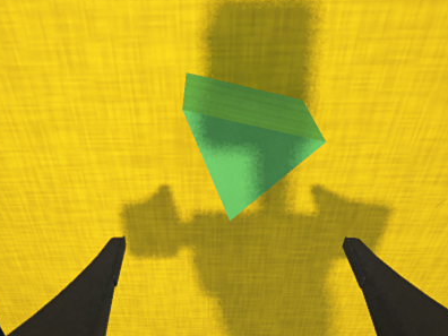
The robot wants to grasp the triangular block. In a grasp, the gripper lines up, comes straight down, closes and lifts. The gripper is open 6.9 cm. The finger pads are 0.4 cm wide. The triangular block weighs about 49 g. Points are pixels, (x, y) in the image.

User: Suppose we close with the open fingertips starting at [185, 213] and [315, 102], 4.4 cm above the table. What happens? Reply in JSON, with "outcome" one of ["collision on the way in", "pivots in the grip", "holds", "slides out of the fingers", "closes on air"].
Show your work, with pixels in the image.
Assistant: Way in: clear.
Between the pads: nothing. They close 0.2 cm short of it.
Answer: {"outcome": "closes on air"}
